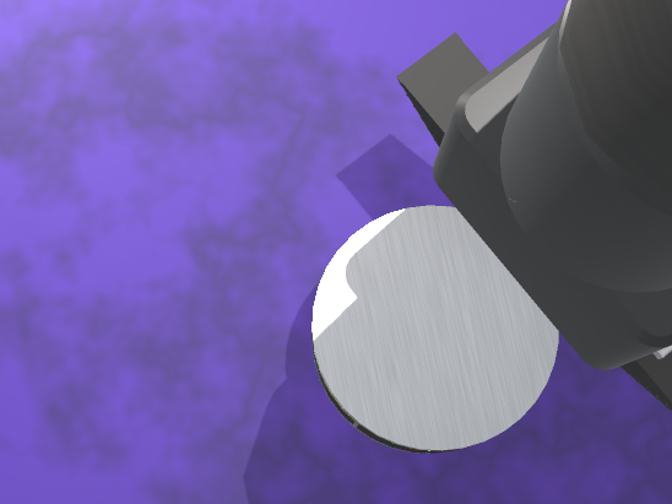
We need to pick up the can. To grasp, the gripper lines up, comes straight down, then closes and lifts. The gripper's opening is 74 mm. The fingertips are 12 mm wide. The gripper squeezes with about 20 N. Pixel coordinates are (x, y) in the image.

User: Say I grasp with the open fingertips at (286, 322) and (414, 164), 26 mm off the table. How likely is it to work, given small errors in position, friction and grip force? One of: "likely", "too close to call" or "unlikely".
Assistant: unlikely
